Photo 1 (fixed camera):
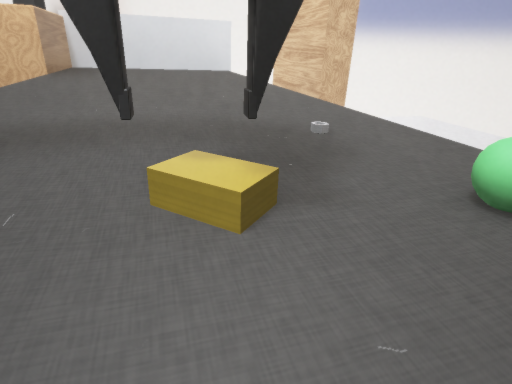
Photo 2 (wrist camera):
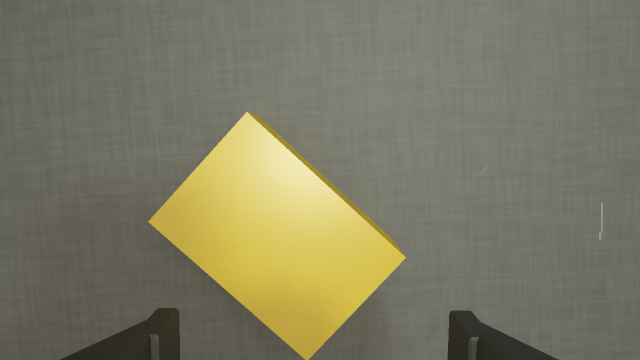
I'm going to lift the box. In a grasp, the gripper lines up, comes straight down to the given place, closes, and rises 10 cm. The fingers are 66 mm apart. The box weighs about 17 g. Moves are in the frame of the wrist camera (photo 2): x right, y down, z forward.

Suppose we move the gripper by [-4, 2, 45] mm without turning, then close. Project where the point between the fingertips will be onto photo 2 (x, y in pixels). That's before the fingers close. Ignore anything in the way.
[303, 301]

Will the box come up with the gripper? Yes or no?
No

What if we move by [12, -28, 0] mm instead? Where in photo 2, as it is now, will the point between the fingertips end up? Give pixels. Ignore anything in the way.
[362, 224]
